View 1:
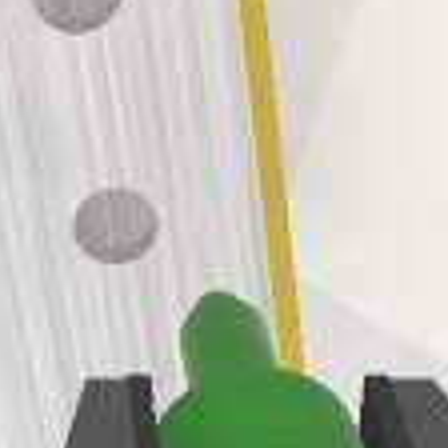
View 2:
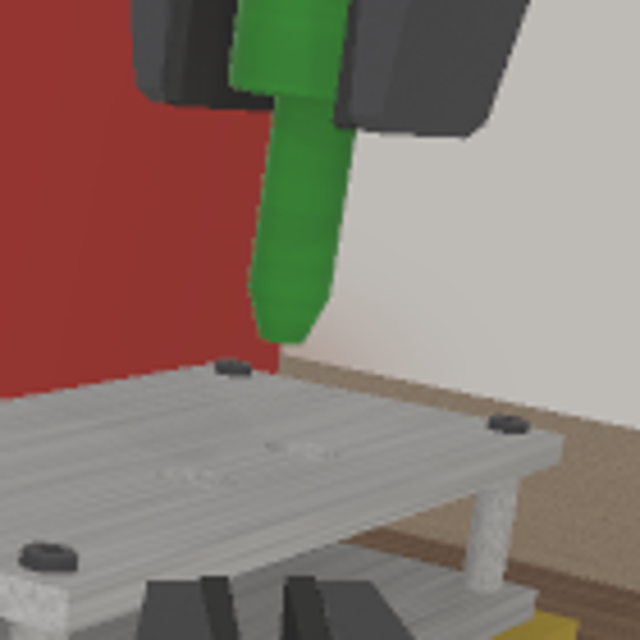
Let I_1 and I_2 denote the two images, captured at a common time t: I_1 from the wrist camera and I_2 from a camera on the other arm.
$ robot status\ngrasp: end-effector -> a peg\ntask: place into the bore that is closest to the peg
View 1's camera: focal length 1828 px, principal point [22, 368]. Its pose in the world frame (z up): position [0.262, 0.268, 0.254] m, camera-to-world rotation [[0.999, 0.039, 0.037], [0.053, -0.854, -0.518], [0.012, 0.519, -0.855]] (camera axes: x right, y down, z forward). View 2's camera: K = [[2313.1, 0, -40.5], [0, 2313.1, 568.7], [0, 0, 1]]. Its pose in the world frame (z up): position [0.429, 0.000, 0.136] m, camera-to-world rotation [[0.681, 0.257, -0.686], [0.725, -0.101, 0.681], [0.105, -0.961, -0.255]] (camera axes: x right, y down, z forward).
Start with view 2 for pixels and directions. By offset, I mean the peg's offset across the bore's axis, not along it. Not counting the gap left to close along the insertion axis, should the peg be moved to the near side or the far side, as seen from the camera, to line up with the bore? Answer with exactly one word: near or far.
far
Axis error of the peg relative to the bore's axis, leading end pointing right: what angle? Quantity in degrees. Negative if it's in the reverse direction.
0
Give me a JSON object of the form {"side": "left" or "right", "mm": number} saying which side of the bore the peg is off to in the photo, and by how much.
{"side": "right", "mm": 6.7}
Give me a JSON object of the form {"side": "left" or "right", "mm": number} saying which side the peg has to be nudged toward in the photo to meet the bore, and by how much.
{"side": "left", "mm": 6.7}
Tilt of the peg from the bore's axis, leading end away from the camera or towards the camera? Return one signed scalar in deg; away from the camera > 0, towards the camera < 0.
1
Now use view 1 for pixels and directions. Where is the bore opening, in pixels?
[115, 226]
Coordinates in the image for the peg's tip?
[216, 310]
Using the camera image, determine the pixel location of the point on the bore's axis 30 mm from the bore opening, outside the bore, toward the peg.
[134, 378]
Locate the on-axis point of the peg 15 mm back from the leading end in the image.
[237, 395]
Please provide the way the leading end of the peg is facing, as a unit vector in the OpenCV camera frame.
[-0.03, -0.53, 0.85]
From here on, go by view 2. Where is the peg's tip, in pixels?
[281, 340]
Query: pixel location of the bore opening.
[195, 478]
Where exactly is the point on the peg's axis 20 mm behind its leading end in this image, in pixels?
[312, 139]
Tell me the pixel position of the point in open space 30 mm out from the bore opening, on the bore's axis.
[234, 190]
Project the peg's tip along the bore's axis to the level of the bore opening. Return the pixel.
[259, 498]
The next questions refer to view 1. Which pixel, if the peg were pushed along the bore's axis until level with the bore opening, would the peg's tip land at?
[200, 232]
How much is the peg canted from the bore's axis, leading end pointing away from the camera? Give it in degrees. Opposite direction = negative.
-1
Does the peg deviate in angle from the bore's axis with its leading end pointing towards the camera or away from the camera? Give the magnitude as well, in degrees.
1° towards
